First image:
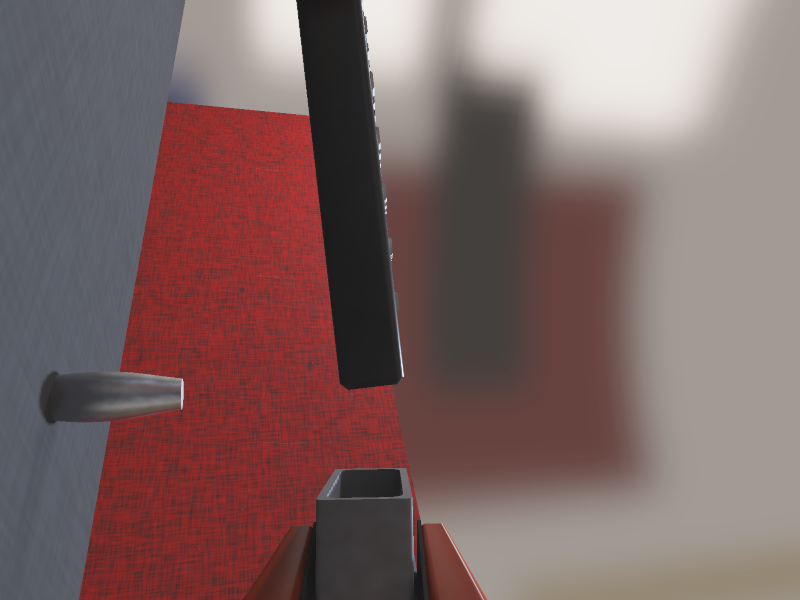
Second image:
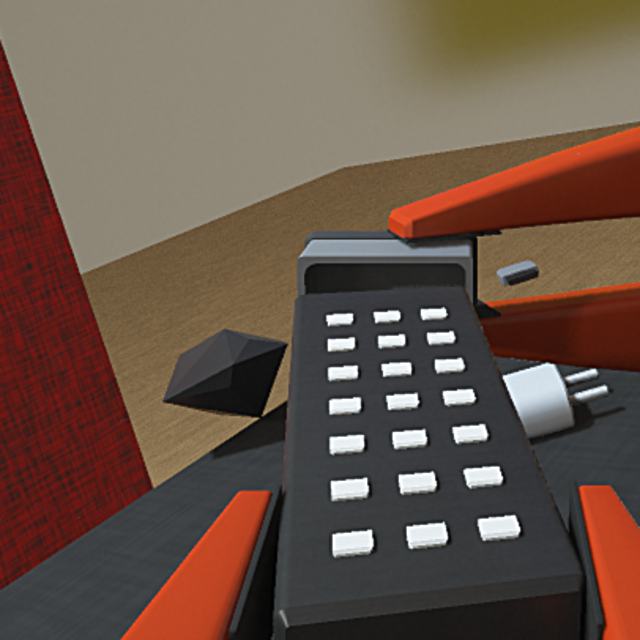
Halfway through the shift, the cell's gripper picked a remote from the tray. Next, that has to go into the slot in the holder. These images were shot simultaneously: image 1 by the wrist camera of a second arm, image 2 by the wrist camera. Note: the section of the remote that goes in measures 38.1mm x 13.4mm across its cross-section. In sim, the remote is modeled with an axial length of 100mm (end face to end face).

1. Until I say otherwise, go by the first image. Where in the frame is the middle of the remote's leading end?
(374, 375)
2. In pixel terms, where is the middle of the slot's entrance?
(368, 481)
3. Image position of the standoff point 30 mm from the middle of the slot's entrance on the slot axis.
(367, 351)
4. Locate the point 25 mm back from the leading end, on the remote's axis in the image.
(362, 270)
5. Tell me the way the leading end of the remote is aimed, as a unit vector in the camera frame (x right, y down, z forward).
[0.11, 0.99, 0.00]
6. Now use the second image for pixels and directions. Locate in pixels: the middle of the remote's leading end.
(382, 316)
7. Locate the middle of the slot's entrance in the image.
(385, 293)
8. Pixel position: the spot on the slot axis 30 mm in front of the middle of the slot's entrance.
(374, 331)
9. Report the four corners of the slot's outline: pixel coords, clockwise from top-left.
(304, 263), (466, 262), (466, 322), (305, 323)
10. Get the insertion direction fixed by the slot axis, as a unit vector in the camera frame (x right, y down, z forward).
[-0.05, -0.14, 0.99]
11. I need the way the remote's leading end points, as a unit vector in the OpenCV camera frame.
[-0.19, -0.24, 0.95]
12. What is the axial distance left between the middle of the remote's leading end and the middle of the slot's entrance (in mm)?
24.2
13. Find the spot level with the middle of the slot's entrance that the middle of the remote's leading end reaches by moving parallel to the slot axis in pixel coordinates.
(390, 287)
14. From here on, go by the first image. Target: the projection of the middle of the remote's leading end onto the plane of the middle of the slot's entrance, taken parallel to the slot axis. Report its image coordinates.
(374, 482)
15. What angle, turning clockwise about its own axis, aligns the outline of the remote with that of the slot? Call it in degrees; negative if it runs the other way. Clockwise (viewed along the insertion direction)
0
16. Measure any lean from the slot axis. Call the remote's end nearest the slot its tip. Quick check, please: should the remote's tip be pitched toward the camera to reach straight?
Yes
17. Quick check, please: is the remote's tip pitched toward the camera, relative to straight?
No
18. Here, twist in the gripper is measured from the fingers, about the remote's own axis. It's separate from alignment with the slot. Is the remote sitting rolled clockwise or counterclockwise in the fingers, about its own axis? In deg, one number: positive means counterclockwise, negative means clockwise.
0
